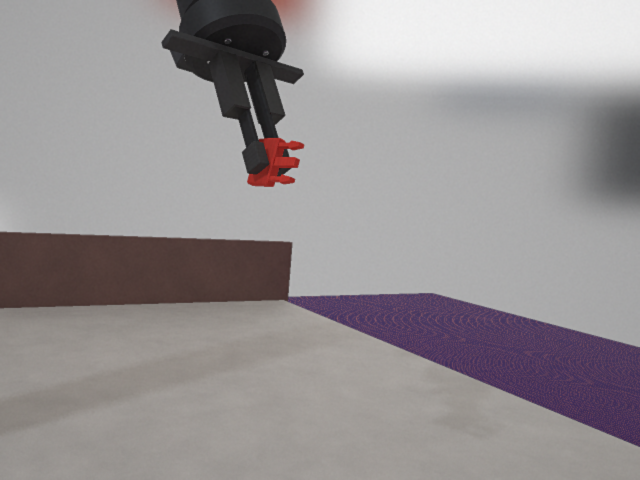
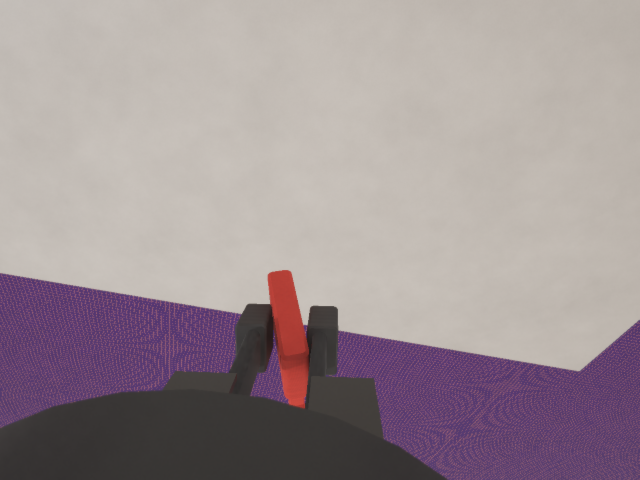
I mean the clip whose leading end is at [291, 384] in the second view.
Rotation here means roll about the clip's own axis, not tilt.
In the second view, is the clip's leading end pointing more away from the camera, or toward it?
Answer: Away
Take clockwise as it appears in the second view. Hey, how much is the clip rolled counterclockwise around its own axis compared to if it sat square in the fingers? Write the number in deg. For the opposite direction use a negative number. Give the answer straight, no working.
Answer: 14
